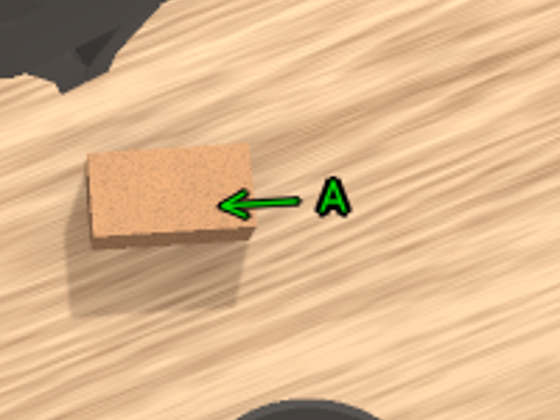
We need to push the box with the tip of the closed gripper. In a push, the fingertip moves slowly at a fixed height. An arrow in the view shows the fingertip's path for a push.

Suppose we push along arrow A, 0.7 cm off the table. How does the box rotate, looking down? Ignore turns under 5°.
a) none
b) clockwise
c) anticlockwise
a
